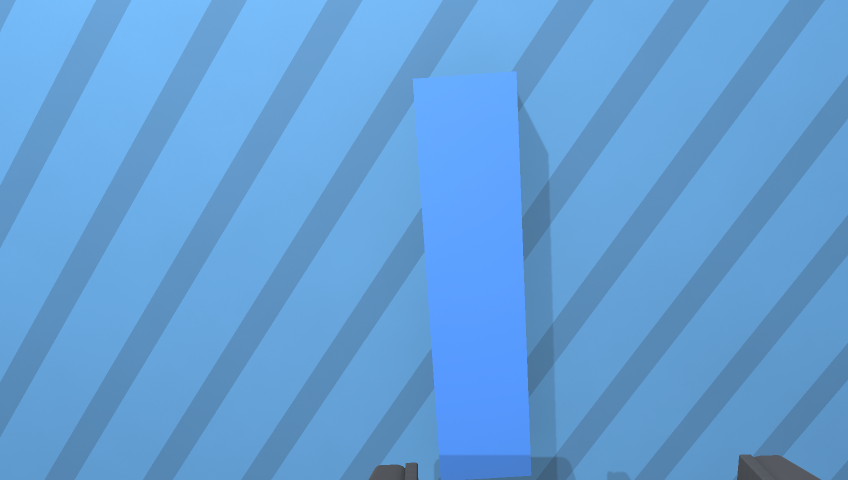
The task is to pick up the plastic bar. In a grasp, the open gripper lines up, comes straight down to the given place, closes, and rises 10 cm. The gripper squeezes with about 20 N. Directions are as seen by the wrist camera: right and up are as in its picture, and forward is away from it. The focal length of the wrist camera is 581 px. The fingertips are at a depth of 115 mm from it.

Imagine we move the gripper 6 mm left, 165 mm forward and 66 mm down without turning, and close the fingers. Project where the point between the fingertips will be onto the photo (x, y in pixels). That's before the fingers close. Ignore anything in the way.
[474, 473]

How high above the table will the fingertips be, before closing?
9 mm

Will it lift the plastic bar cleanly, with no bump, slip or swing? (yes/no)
no

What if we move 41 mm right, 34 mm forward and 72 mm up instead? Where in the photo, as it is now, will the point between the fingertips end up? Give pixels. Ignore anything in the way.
[701, 142]

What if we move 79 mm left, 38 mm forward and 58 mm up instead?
[239, 196]

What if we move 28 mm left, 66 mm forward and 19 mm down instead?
[430, 451]
